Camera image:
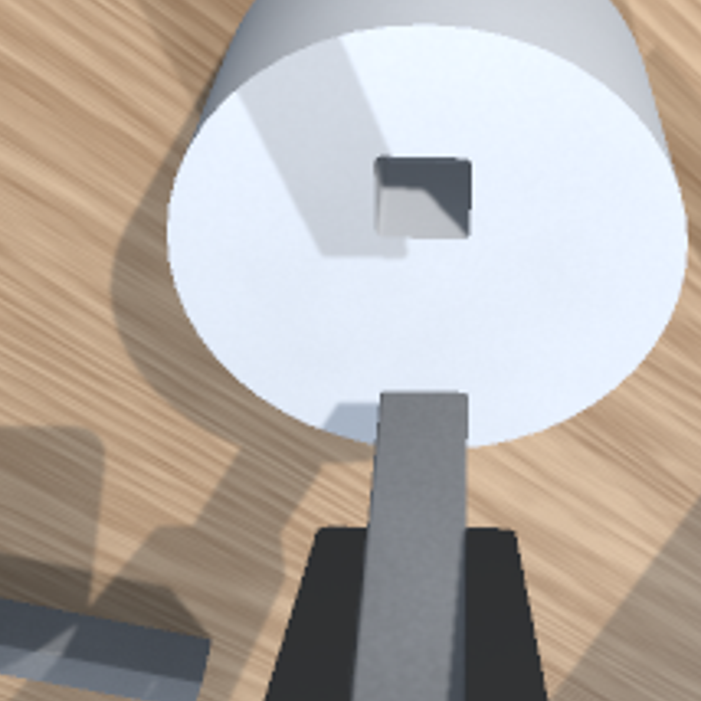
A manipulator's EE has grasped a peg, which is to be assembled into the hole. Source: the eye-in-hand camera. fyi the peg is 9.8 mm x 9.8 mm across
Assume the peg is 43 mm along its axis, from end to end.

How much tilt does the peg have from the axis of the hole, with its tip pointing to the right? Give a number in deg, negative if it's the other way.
0.0
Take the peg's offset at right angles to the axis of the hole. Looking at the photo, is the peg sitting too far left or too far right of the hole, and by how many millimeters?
Too far right, 1.5 mm
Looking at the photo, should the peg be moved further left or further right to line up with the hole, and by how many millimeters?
Further left, 1.5 mm
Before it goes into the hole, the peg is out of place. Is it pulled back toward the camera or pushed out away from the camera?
Pushed out
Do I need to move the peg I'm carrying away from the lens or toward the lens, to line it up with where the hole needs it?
I need to move it toward the lens.
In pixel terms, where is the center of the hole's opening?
[423, 198]
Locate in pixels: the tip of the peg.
[424, 423]
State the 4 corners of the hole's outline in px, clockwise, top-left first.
[373, 155], [472, 158], [469, 239], [375, 237]
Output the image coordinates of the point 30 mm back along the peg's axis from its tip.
[413, 651]
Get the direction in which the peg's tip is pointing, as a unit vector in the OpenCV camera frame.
[0.00, -0.58, 0.81]
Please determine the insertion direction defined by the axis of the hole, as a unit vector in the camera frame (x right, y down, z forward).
[0.00, -0.58, 0.81]
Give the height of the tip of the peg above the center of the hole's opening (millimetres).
11.2 mm
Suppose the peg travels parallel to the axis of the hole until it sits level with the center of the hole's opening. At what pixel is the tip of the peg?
[427, 359]
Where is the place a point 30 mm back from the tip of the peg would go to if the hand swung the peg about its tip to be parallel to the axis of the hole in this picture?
[413, 651]
